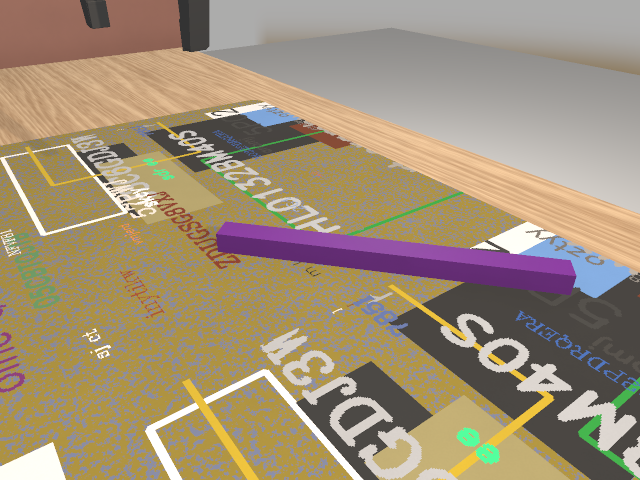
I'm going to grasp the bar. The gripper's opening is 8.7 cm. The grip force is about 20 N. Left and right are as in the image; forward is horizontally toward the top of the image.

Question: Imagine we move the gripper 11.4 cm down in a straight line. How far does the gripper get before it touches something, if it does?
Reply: All the way
